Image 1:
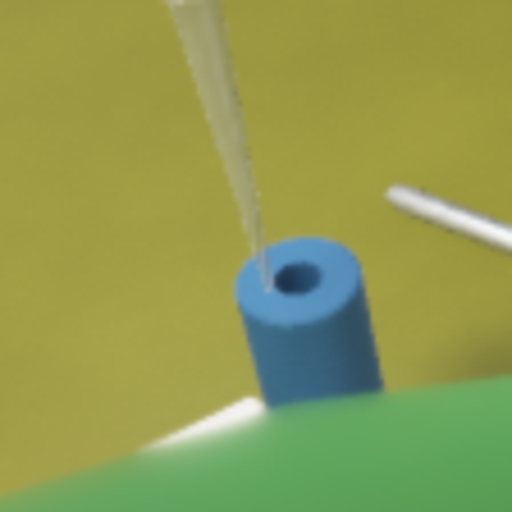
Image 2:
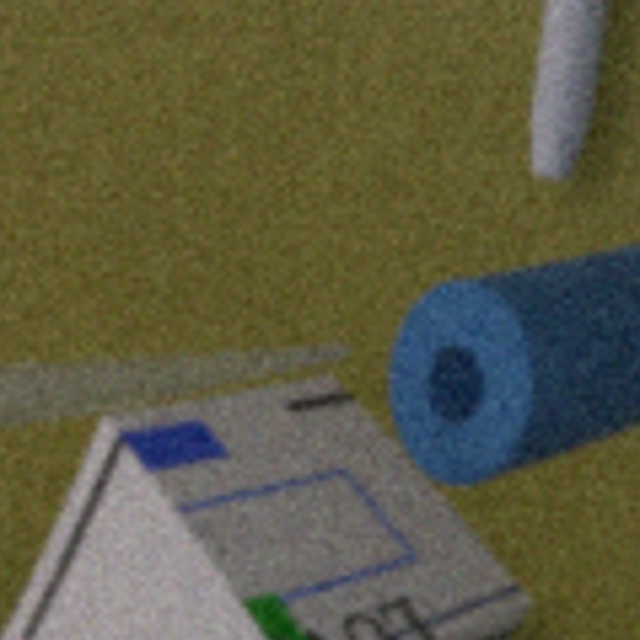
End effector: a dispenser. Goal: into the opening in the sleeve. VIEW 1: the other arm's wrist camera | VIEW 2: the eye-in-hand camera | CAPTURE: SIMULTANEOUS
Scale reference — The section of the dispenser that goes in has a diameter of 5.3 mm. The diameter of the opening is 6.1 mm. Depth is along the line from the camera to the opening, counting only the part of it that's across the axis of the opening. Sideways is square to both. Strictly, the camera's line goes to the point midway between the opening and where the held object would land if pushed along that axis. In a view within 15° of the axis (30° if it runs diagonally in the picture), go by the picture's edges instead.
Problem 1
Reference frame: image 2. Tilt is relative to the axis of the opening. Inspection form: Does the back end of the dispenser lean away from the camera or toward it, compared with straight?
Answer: The back end leans 2° away from the camera.
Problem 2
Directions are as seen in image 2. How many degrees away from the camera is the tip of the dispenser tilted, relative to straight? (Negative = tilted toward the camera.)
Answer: -2°
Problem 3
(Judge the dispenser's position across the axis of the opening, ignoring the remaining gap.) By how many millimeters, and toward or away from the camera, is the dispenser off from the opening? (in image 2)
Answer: 6.5 mm away from the camera.
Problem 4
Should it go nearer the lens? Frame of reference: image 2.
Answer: Yes
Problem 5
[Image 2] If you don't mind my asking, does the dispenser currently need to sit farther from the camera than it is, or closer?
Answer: closer
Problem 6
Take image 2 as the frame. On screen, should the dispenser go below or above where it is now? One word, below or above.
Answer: below
